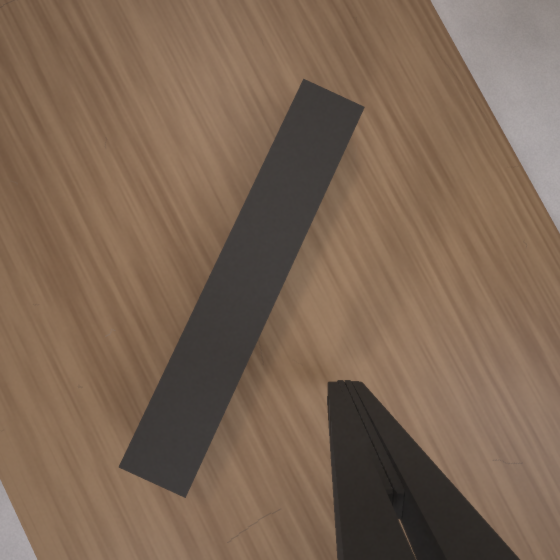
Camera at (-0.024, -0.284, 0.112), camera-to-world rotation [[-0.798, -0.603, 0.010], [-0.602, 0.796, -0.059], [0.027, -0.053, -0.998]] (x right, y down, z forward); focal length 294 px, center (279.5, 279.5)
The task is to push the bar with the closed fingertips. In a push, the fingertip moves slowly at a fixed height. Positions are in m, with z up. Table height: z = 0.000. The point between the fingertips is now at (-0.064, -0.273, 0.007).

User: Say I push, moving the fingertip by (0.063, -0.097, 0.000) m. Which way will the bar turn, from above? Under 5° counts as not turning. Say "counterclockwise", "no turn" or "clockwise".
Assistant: no turn

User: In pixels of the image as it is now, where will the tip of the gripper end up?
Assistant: (361, 76)

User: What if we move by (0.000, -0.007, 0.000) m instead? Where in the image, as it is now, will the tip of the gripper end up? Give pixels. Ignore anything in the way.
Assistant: (355, 371)

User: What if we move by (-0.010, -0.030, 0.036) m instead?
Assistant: (488, 359)

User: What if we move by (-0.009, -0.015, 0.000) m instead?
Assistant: (388, 369)
